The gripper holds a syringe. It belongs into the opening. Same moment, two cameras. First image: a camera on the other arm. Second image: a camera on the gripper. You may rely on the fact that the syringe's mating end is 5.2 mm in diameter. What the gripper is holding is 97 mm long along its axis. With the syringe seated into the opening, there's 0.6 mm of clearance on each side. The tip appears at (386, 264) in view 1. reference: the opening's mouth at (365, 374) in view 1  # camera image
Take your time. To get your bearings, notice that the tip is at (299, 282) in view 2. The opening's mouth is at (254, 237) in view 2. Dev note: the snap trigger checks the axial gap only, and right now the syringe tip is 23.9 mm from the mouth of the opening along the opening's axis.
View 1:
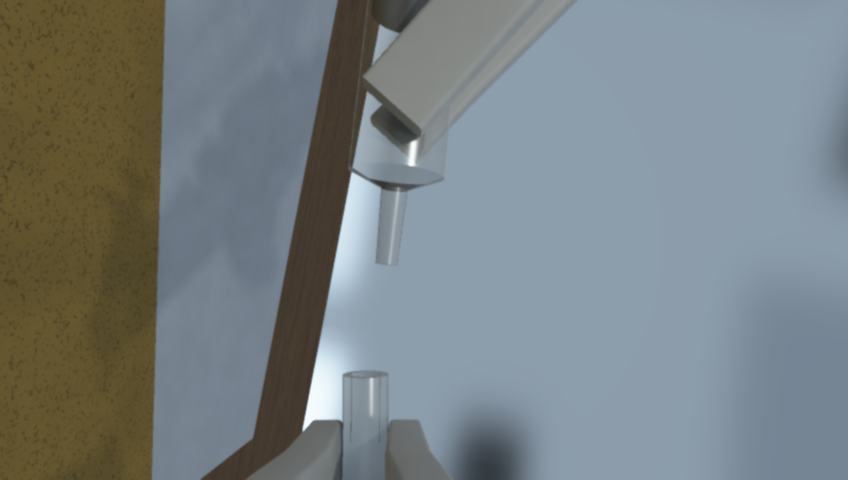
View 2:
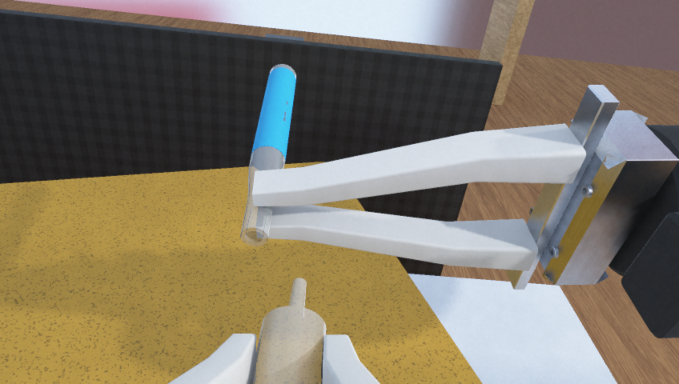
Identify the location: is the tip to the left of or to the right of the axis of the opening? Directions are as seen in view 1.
Right

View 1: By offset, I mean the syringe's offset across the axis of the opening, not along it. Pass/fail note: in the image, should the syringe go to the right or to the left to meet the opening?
To the left

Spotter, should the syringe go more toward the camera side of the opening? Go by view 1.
No

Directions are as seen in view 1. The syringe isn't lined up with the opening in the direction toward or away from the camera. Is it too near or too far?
Too near

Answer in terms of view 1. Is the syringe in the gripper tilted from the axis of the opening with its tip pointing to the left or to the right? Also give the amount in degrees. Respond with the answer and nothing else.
Left, 6°

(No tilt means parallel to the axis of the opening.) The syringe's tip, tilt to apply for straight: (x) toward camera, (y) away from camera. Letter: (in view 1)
y
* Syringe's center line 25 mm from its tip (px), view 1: (400, 136)
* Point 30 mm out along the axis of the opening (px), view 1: (366, 238)
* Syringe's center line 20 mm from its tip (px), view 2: (293, 334)
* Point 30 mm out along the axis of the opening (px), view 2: (241, 306)
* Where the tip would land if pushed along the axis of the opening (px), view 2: (303, 228)
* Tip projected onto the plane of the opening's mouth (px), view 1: (385, 390)

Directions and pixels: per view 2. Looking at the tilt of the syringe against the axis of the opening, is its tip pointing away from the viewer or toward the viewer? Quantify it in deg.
Away, 6°

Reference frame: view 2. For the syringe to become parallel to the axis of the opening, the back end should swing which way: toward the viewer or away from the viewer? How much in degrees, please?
Away, 6°
